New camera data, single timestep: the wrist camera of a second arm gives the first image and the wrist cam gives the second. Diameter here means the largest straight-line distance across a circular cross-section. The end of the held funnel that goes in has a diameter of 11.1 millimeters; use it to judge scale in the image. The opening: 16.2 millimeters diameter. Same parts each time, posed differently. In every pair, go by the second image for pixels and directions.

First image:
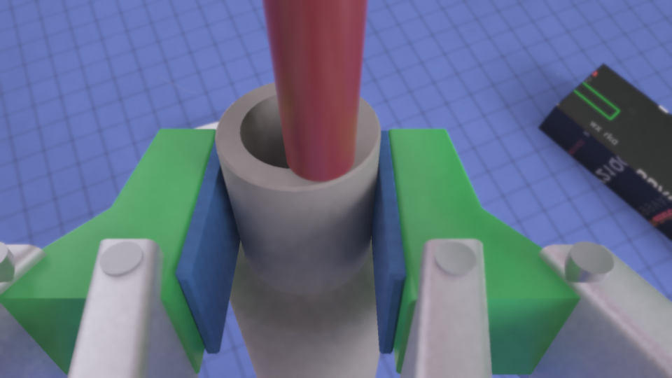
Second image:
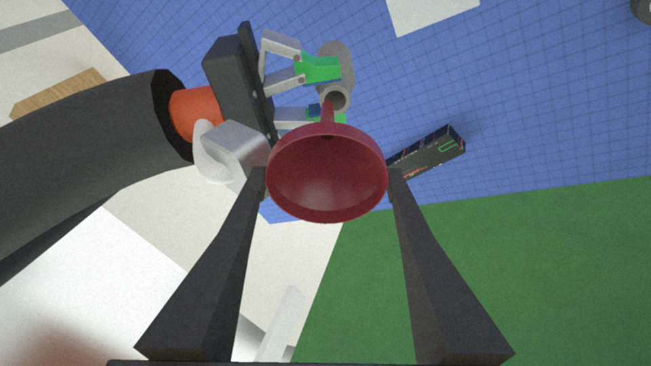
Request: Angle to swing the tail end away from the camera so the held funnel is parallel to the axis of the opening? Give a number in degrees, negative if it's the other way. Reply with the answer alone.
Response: 0

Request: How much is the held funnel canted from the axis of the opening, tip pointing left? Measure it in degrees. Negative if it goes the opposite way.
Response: 0

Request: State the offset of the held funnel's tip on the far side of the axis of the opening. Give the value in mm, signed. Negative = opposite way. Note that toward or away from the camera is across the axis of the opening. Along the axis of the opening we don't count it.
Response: 4
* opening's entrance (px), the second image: (335, 100)

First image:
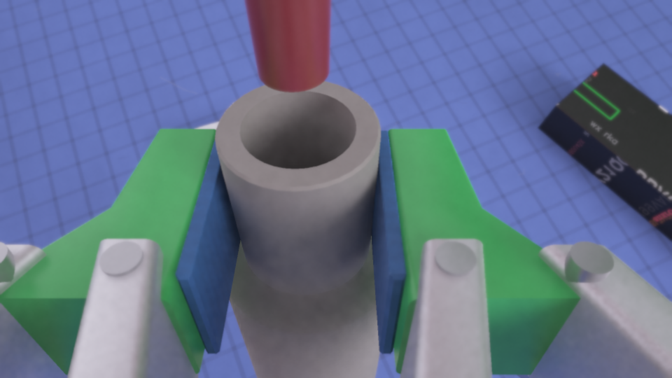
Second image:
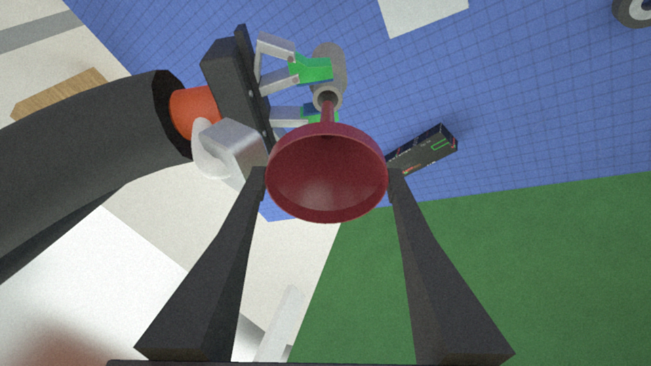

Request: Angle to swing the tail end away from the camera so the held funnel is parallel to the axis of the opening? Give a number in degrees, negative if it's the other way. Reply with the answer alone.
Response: 0

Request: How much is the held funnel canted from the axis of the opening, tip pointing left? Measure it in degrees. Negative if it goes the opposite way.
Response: 0

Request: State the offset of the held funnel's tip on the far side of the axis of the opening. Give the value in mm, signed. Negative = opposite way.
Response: 0
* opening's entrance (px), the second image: (327, 100)

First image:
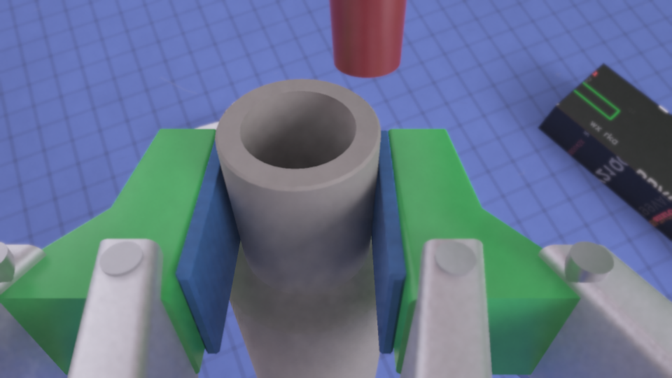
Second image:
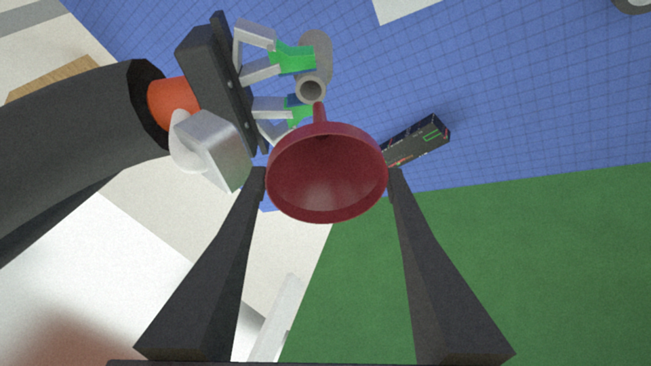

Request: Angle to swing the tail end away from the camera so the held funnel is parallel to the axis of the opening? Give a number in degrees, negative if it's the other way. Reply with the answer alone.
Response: 3

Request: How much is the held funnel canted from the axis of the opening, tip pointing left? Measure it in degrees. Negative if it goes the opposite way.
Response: 5

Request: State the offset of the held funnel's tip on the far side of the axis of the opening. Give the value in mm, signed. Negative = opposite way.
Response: 8
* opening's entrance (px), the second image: (310, 90)

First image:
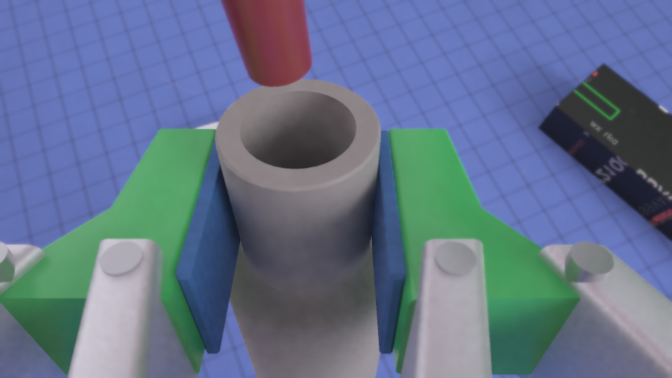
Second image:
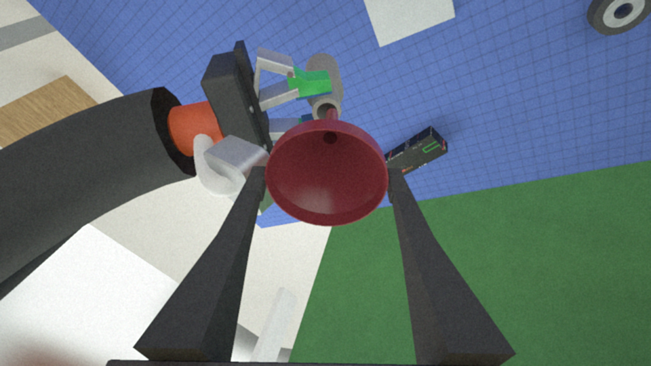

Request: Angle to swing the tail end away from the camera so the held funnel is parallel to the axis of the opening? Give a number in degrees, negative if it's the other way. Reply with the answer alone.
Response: 6

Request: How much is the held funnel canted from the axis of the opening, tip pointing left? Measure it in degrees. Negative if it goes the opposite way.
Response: -6

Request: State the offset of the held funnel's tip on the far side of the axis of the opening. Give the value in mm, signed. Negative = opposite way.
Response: -2
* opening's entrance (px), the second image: (326, 112)
